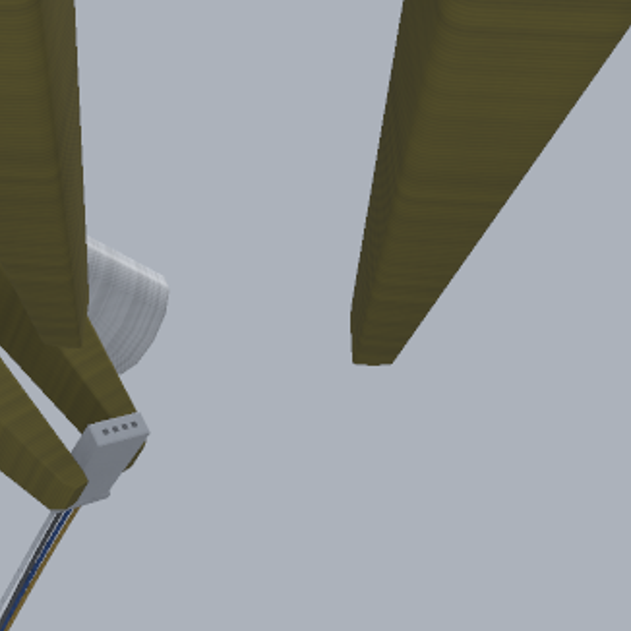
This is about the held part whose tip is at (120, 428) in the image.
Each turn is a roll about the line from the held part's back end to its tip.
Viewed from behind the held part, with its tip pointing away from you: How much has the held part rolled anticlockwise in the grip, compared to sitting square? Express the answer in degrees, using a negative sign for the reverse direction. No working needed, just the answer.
15
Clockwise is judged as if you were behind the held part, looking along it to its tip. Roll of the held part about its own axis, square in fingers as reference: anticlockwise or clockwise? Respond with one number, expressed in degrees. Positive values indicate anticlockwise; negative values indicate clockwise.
15
